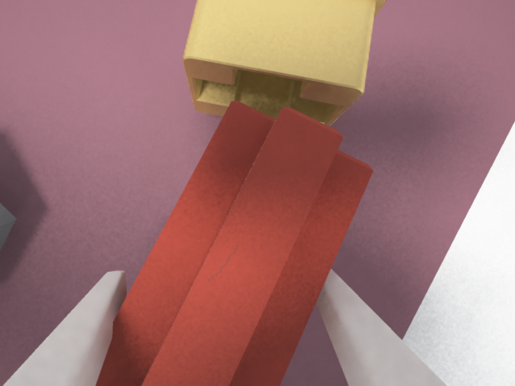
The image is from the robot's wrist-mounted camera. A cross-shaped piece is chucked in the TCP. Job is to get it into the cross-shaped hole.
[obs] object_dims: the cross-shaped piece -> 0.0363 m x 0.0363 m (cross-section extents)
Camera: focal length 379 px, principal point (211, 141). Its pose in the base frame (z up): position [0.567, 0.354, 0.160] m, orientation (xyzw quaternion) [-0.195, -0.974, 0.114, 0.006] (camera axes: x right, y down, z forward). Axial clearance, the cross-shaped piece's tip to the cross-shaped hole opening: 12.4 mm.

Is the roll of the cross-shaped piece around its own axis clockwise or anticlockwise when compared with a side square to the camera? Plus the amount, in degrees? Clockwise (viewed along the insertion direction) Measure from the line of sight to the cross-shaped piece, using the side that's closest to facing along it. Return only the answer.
clockwise, 5°

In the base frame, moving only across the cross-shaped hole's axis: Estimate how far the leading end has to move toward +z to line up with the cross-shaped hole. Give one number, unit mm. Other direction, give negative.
-14.5

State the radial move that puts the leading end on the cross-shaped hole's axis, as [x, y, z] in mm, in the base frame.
[7.8, -5.4, -14.5]
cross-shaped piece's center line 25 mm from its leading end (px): (252, 227)
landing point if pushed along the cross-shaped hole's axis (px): (304, 91)
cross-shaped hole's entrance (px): (263, 103)

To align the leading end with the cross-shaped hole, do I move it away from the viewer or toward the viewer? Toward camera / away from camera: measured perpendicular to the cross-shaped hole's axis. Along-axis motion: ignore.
away

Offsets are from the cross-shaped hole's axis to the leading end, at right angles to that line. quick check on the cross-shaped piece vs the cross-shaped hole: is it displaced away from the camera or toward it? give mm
toward the camera, 13.6 mm

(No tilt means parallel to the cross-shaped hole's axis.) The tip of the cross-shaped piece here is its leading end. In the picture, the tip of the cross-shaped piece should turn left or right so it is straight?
left

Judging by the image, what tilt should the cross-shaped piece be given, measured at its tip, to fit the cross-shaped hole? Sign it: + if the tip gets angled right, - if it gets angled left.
-15°

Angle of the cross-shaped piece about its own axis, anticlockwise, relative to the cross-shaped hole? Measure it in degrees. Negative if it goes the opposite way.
-1

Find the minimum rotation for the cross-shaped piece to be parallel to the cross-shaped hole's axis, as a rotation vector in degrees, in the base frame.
[0, 0, 16]
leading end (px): (296, 137)
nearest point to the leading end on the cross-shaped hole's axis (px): (255, 142)
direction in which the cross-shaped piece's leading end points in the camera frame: [0.46, -0.87, 0.19]

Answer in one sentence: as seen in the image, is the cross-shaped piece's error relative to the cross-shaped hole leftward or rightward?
Its error is rightward.

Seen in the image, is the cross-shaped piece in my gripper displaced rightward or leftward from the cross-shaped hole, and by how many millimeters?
Rightward, 10.6 mm
